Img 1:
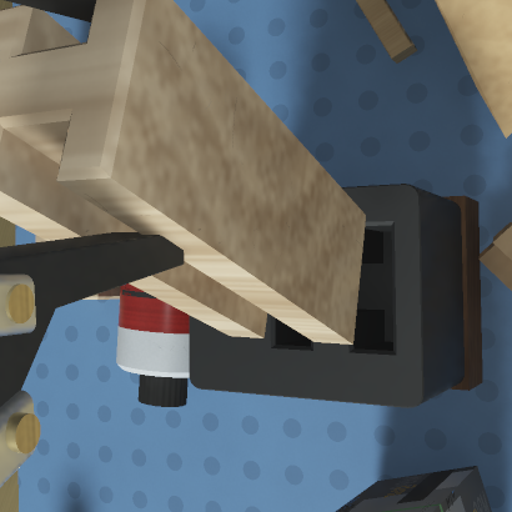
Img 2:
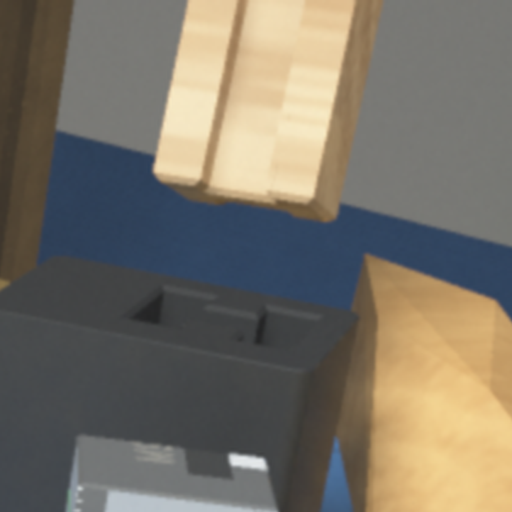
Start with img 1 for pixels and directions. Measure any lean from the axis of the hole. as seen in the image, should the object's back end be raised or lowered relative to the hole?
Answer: it should be lowered.

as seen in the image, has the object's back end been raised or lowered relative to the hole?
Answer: it's been raised.

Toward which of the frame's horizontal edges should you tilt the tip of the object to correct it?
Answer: Toward the top edge

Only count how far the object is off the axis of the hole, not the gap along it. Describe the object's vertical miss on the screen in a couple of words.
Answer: Too far up

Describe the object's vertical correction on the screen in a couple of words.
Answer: Move it down
